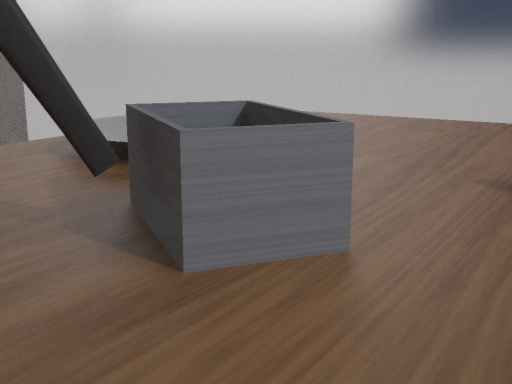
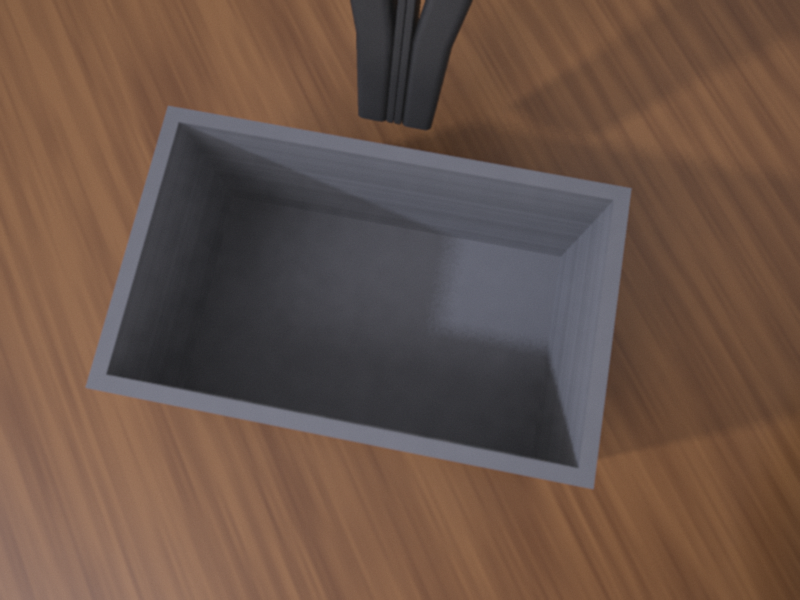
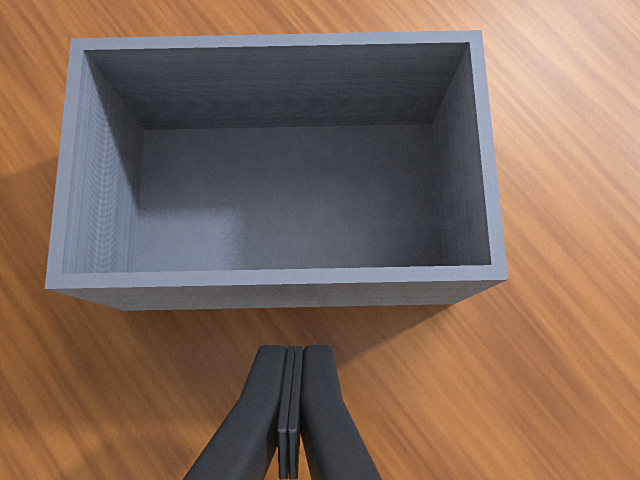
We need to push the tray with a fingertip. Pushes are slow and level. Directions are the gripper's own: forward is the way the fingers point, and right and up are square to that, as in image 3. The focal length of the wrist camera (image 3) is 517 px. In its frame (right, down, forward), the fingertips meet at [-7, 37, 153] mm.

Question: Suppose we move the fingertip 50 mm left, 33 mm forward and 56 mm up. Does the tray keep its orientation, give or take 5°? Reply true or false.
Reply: false

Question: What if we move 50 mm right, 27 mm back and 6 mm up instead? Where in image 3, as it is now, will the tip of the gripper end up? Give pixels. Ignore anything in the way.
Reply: [496, 401]

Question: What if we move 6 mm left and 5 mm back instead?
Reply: [273, 374]

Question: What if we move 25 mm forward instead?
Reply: [299, 327]
